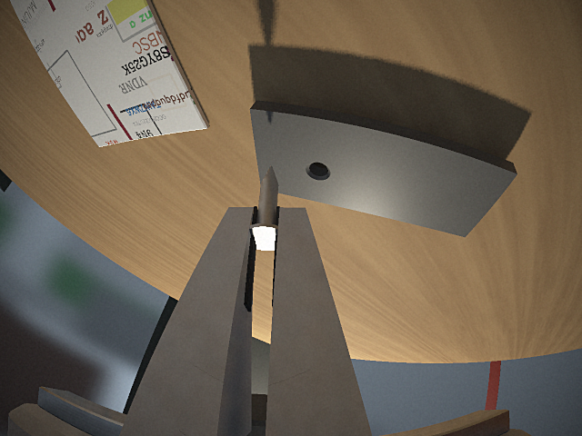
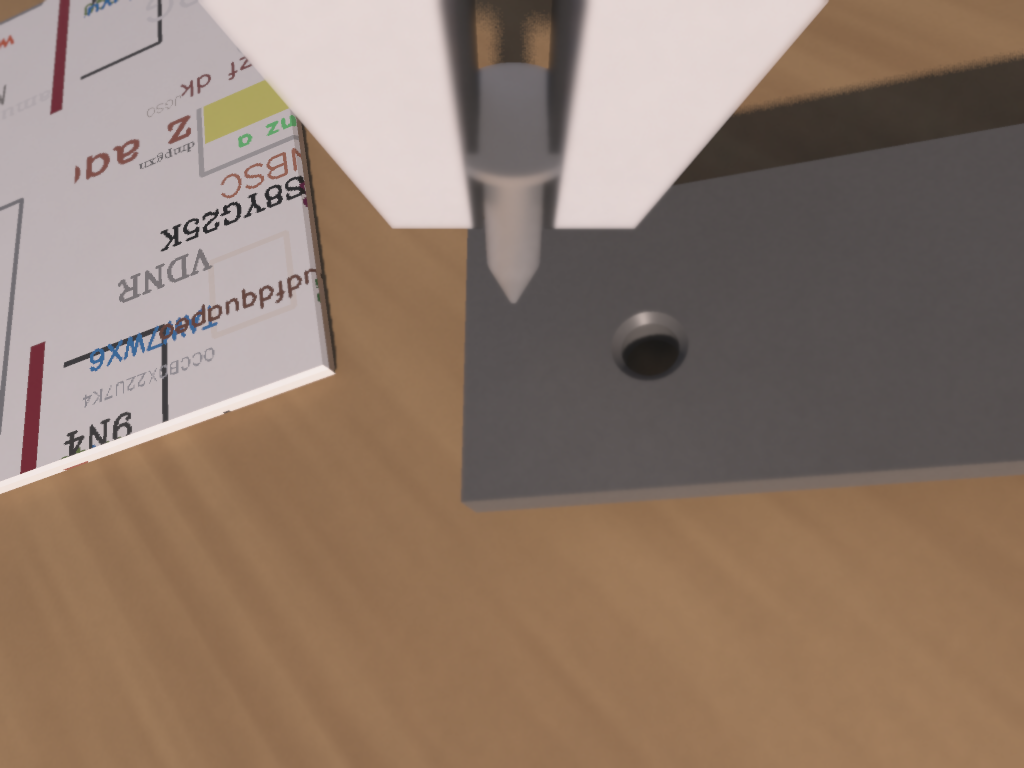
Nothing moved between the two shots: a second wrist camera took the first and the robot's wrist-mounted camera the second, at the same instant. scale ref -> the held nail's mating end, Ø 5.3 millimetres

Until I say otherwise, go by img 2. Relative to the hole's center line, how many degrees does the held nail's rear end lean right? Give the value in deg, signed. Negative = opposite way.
15
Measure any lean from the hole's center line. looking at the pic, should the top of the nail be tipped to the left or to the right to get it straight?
left
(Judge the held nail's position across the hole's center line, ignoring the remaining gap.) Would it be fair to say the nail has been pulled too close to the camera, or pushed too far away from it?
pushed
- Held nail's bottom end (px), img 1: (271, 166)
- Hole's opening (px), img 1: (318, 171)
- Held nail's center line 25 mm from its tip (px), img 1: (265, 233)
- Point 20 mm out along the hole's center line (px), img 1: (302, 218)
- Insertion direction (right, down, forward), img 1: [0.28, -0.79, 0.54]
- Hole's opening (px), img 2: (649, 345)
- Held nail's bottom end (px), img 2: (513, 300)
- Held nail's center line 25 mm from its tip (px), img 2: (513, 135)
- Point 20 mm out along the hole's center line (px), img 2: (626, 248)
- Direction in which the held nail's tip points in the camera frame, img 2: [0.00, 0.41, 0.91]
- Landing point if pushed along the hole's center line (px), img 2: (527, 326)
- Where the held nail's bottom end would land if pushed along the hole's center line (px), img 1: (277, 153)
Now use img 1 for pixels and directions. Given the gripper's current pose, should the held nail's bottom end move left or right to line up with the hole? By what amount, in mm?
Right, 15 mm
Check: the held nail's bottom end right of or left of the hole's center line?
Left
